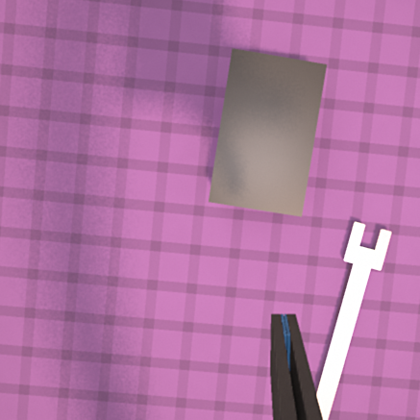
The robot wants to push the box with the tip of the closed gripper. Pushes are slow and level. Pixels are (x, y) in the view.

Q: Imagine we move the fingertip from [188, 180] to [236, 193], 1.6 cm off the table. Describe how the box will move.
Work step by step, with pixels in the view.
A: In the view, it goes mostly right.
The center of mass is at [266, 137].
The push's line passes below the center of mass.
Pushing right, below the center of mass, turns it counterclockwise.
Answer: It slides, and turns counterclockwise by about 15° (seen from above).
